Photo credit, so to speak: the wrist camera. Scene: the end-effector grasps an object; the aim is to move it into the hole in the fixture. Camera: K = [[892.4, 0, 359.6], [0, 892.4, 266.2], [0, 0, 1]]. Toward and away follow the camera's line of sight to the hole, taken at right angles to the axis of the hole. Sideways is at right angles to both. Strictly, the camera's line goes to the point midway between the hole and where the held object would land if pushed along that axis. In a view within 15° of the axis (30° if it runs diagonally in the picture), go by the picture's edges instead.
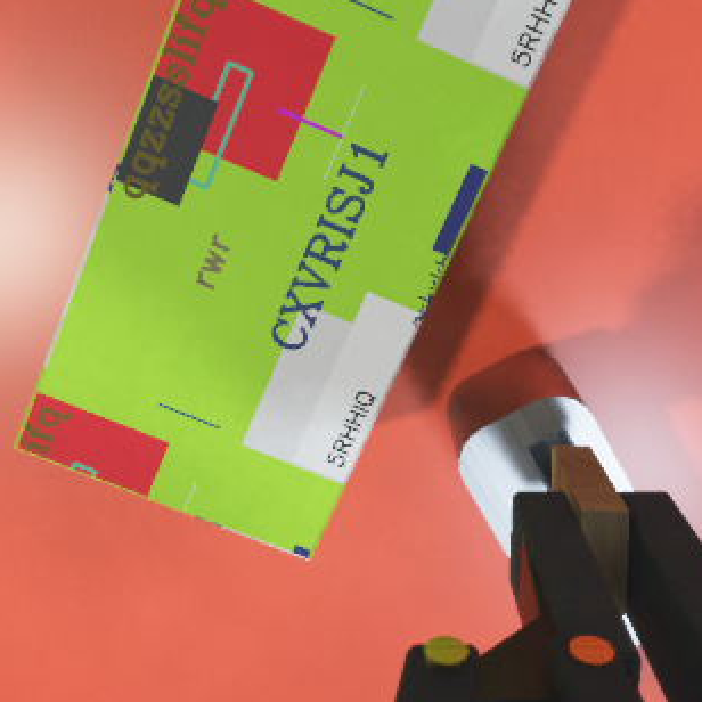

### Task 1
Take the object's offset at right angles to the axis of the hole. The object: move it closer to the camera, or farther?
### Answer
Farther

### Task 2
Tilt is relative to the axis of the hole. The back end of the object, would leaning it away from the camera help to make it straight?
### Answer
Yes

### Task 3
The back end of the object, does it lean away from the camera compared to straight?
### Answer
No

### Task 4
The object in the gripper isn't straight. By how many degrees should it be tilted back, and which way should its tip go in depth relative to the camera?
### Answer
10°, tip toward the camera

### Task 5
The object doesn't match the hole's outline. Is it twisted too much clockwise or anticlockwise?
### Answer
clockwise

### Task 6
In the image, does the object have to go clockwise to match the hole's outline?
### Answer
No.

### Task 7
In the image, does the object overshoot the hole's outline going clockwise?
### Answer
Yes.
